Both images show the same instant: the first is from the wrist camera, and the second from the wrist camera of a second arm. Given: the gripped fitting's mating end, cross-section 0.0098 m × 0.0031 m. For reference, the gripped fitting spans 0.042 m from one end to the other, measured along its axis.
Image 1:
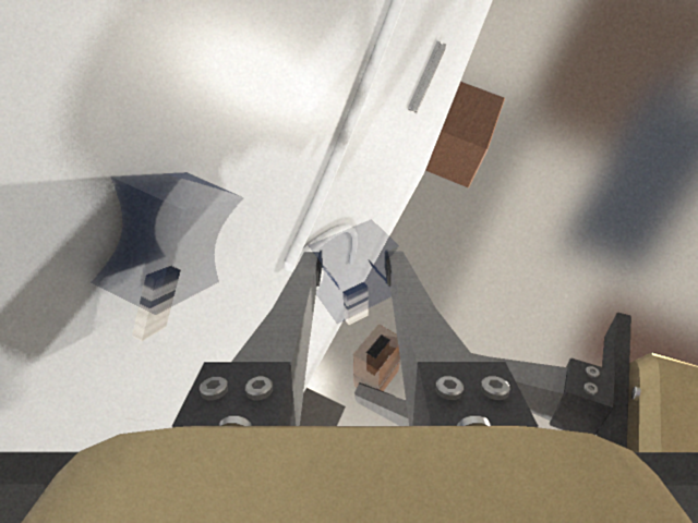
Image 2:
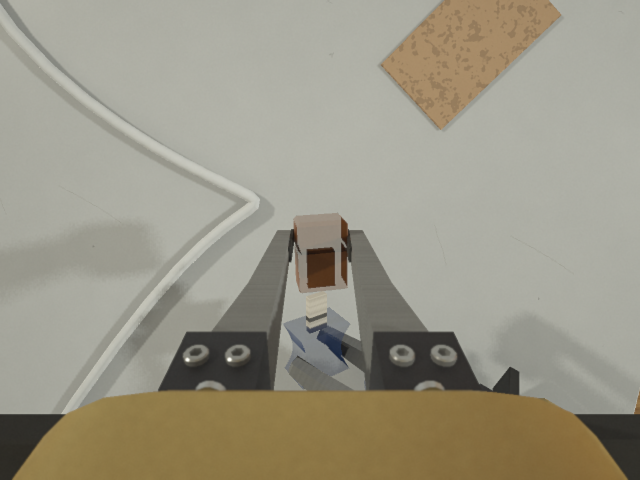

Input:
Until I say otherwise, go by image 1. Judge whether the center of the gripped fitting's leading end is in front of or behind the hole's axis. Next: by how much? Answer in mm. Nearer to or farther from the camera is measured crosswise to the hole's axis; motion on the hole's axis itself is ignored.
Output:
Behind, 6.7 mm
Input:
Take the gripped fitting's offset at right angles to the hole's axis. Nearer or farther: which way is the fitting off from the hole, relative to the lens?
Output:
Farther
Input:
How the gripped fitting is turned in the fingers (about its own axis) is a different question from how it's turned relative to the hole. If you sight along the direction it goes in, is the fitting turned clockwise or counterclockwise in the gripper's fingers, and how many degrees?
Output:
Counterclockwise, 31 degrees
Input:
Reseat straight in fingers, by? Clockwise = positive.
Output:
+31°
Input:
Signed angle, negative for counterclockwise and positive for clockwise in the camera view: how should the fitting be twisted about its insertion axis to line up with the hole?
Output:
-22°
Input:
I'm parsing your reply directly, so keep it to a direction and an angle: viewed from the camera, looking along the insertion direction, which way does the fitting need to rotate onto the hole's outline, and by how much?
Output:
counterclockwise 22°
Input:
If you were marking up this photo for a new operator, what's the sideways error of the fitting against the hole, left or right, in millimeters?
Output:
Left, 9.7 mm
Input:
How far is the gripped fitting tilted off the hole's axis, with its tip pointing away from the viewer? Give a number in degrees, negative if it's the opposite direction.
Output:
-2
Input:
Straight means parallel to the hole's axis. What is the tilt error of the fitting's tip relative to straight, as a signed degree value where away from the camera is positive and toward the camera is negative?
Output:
-2°
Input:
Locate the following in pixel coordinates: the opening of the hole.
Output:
[378, 346]
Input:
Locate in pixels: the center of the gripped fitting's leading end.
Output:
[356, 317]
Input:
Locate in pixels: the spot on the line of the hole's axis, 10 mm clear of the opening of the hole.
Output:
[379, 333]
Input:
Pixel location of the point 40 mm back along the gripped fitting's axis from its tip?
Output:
[353, 249]
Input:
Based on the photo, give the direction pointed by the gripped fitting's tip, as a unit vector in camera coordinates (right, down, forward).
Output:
[0.04, 0.71, 0.71]
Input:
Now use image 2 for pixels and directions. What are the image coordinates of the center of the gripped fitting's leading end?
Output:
[316, 294]
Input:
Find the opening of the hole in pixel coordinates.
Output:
[321, 284]
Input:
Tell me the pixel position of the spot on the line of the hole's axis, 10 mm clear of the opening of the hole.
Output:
[321, 305]
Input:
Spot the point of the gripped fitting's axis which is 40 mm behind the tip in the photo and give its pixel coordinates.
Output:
[316, 365]
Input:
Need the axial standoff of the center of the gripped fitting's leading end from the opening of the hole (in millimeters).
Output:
10.8 mm
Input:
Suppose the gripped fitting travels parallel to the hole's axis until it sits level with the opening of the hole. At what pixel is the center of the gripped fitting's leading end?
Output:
[315, 273]
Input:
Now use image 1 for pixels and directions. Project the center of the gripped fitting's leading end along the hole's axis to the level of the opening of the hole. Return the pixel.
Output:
[356, 332]
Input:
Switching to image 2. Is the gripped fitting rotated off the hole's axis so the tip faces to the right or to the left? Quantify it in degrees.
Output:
Right, 1 deg
